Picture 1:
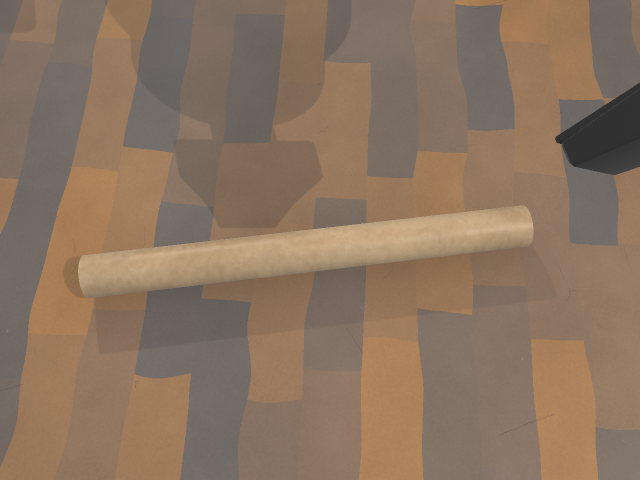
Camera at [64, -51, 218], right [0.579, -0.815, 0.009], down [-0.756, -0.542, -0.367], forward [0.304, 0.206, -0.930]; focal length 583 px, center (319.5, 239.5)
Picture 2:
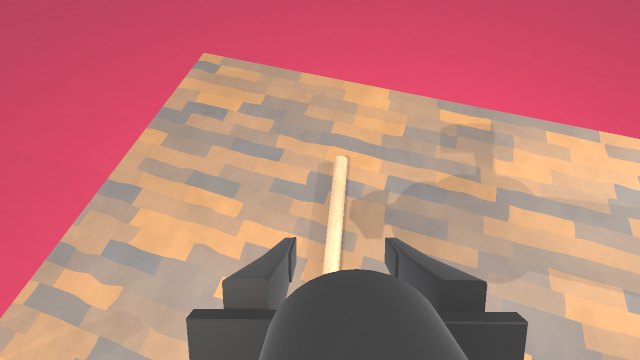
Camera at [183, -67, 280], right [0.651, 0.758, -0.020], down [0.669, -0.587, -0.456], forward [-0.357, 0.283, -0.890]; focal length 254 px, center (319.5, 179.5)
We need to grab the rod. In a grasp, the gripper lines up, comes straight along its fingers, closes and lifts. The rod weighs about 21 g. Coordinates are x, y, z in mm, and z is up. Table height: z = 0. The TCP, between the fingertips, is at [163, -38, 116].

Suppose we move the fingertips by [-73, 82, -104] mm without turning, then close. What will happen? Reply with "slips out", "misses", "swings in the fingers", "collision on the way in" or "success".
success

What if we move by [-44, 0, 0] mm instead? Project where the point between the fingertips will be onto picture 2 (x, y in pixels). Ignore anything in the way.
[298, 201]

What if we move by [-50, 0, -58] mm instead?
[299, 221]
